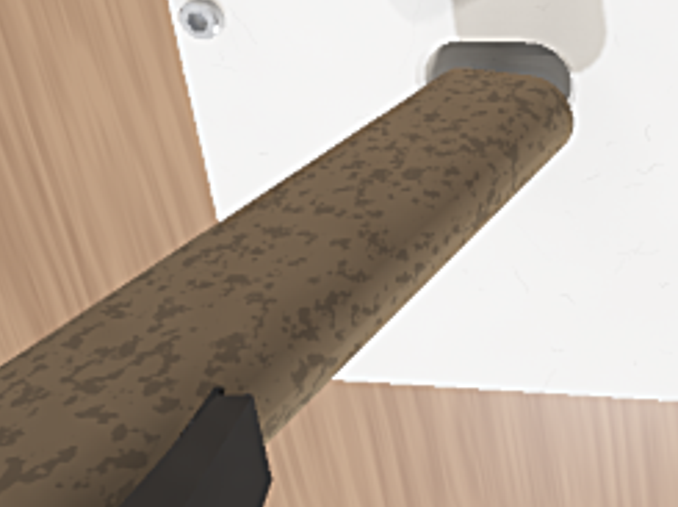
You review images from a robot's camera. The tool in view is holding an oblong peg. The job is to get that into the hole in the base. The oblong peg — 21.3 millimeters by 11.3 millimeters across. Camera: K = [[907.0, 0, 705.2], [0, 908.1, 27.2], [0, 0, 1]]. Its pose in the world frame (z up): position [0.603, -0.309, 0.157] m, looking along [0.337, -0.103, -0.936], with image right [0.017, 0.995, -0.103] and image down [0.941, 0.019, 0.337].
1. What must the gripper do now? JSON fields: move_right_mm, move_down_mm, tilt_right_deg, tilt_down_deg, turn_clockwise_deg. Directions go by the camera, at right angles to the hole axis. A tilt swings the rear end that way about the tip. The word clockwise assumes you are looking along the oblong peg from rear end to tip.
{"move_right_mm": -4.0, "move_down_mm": 0.1, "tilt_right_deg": 12, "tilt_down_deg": 0, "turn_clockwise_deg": 0}
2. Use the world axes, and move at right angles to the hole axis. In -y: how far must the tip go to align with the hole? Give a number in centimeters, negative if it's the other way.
0.40
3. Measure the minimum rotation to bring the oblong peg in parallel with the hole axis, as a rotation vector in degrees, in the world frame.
[-12, 0, 0]
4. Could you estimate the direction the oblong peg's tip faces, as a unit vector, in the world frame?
[0.00, 0.21, -0.98]
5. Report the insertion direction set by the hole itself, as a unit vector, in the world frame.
[0.00, 0.00, -1.00]
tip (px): (502,110)
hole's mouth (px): (495,83)
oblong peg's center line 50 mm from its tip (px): (205,351)
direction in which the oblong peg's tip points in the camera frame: [0.31, -0.33, 0.89]
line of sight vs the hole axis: 29.9 deg
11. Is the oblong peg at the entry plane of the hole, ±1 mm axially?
no
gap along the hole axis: 0.93 cm
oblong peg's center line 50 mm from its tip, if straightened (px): (313,365)
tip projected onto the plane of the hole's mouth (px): (522,83)
